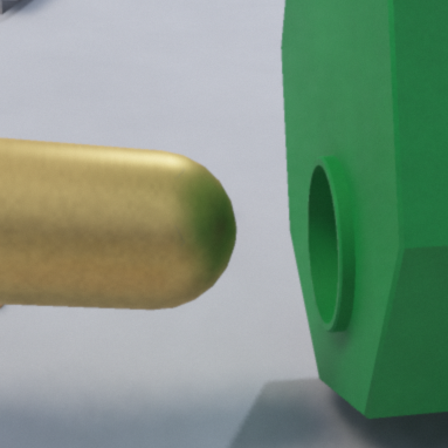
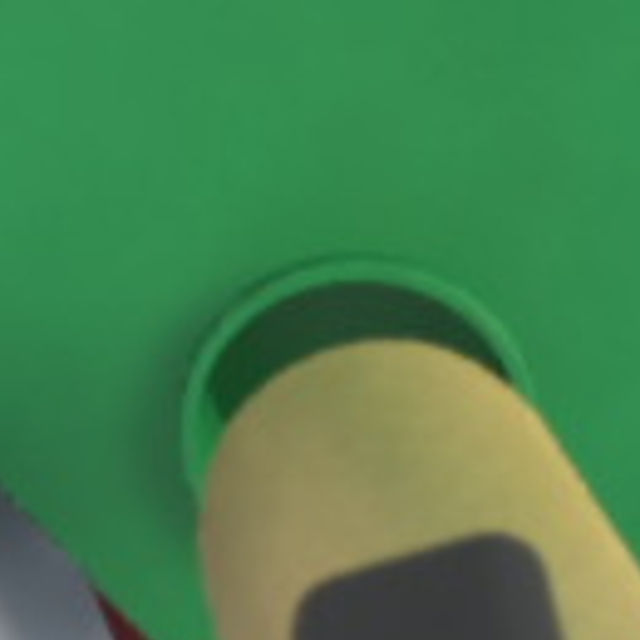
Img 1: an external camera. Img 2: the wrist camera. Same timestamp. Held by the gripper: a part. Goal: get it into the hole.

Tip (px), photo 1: (233, 234)
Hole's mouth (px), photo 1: (322, 244)
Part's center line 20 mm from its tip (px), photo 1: (123, 228)
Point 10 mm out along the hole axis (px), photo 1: (267, 247)
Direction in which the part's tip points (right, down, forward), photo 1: [0.95, 0.07, 0.30]
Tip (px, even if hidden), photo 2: (355, 457)
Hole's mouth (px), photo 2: (356, 433)
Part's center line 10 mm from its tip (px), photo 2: (376, 508)
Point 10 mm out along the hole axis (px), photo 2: (360, 480)
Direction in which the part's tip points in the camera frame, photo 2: [-0.14, -0.27, 0.95]
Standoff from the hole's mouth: 15.7 mm
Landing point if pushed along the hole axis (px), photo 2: (349, 384)
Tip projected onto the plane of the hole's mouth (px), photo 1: (317, 230)

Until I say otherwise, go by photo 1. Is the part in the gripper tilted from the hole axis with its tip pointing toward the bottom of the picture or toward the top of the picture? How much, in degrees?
6° down

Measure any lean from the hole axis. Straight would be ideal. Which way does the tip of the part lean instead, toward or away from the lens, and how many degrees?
Away from the lens, 5°

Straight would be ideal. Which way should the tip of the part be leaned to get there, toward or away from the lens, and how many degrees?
Toward the lens, 5°

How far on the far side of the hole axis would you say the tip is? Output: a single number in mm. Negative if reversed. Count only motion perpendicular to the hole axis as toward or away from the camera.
3.9

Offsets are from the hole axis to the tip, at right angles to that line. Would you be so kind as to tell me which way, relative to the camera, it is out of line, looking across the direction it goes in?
Away from the camera
